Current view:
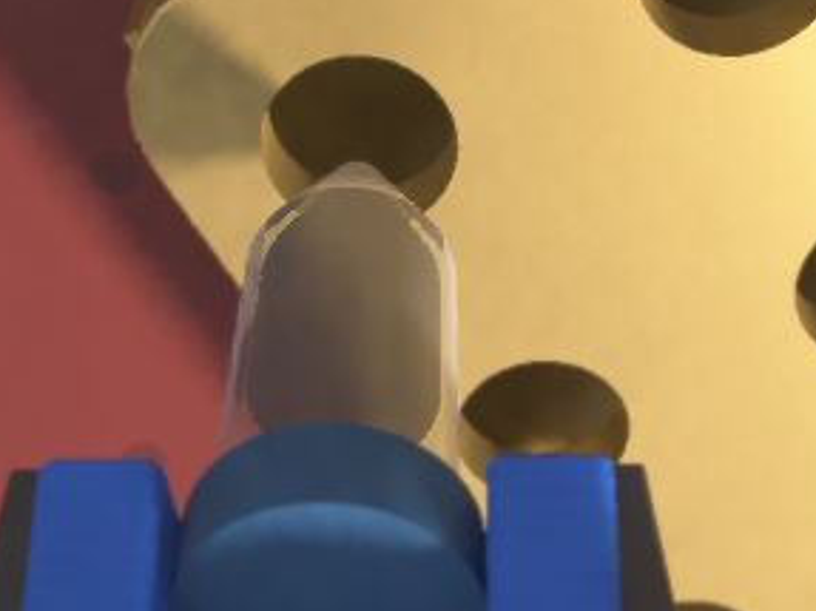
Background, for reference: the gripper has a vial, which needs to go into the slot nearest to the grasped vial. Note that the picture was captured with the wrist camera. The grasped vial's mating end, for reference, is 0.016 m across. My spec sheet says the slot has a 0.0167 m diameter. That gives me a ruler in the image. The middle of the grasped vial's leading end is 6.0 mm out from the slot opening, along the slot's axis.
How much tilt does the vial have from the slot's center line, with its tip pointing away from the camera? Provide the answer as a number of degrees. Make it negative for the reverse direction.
-0.3

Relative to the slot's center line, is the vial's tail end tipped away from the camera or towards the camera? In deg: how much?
0.3° away

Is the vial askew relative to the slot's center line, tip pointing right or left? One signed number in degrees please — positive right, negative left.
-0.3

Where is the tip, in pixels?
(357, 183)

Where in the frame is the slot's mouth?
(359, 147)

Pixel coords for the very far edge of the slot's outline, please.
(353, 232)

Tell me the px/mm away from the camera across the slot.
10.7

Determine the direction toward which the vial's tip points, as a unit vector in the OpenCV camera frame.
[0.00, -0.66, 0.76]

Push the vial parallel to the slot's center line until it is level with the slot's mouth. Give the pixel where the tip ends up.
(359, 147)

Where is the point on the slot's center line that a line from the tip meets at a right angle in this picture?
(356, 183)
